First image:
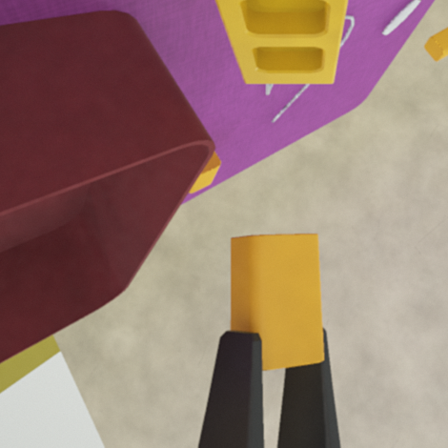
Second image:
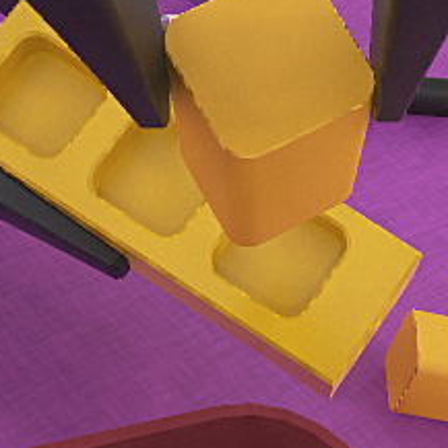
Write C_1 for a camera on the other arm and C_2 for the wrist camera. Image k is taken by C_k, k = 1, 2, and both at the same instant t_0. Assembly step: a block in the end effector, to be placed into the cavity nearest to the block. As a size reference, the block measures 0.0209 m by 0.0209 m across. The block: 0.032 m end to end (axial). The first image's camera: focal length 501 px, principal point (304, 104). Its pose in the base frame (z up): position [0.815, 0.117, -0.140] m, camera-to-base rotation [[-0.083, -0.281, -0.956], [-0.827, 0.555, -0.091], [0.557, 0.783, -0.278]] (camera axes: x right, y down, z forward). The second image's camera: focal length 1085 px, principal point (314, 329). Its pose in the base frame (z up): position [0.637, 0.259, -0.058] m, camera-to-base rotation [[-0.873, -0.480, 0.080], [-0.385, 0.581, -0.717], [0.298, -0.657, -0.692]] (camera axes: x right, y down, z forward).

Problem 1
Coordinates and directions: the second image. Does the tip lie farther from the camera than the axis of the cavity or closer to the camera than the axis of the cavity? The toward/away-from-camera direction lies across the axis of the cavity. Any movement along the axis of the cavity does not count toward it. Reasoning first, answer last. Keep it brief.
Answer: The second image: tip at (266, 166), cavity at (279, 250)
The first image: tip at (273, 235), cavity at (288, 60)
Let g be the gap along the axis, d the offset away from the second image's camera, and s the offset to the right in the second image
s ≈ -2.0 mm
In the second image it looks 12.5 mm out along the axis: 0.29 g + 0.96 d + 0.02 s = 12.5
In the first image it looks 50.0 mm out along the axis: 0.93 g - 0.22 d + 0.29 s = 50.0
Solving: g = 53.6 mm, d = -3.1 mm
So: Closer

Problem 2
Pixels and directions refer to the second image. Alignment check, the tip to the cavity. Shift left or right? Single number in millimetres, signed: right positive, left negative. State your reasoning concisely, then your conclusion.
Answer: Tip at (266, 166), cavity at (279, 250)
Gap along the axis ≈ 53.6 mm
Pushed straight in, it lands at (269, 266)
Its miss has a component of 10.2 px left
Scale that way ≈ 5.08 px/mm
Offset = 10.2 / 5.08 = 2.0 mm
So: 2.0

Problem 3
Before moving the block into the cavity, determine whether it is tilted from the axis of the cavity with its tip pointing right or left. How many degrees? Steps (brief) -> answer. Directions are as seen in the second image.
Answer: Tip at (266, 166)
30 mm back along its center line: (269, 68)
If it were straight, that would be at (263, 76)
The difference has a component of 5.8 px right
At about 8.22 px/mm, that's 5.8 / 8.22 = 0.7 mm
Its tail end leans asin(0.7 / 30) = 1° that way, so its tip points left
So: Left, 1 degree

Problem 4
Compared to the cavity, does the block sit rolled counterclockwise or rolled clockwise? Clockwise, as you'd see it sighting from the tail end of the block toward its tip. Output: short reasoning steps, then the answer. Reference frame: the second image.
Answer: Across its tip, its midline runs from (204, 197) to (327, 135)
Matched to the cavity, that would run from (226, 220) to (305, 113)
So it's rolled about 27° clockwise
So: Clockwise

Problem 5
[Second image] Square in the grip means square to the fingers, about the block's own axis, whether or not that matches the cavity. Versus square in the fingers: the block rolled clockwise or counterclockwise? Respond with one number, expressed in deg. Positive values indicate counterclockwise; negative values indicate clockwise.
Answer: 28

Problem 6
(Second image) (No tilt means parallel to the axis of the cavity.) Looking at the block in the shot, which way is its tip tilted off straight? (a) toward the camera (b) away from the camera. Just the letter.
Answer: a

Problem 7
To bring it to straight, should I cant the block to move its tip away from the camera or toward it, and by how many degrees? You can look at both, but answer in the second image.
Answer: Tip away from the camera, 2°
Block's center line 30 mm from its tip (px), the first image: (276, 350)
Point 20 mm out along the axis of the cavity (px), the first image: (287, 122)
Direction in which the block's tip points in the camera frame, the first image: [-0.04, -0.96, 0.28]
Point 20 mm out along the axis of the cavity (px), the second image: (279, 218)
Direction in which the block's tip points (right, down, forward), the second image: [-0.05, 0.25, 0.97]
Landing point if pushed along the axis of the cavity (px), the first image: (276, 61)

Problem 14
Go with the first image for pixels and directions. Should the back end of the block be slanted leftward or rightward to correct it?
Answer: It should be slanted leftward.

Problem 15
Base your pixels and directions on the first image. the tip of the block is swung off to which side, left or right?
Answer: left

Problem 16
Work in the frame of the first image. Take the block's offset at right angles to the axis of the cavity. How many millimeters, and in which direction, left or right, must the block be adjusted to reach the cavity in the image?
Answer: 3.7 mm, right
